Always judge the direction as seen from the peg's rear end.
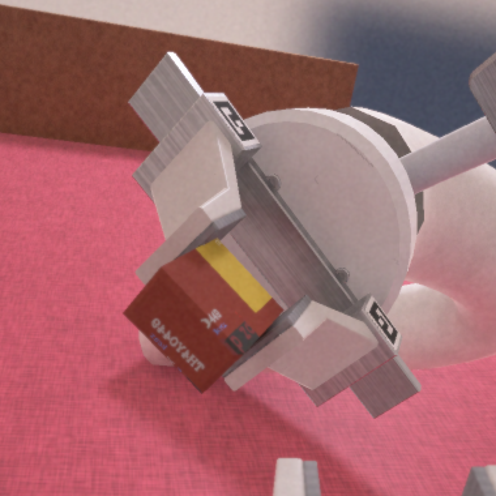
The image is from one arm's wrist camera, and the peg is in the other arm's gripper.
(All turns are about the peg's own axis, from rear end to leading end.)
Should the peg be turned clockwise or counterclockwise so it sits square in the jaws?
Counterclockwise
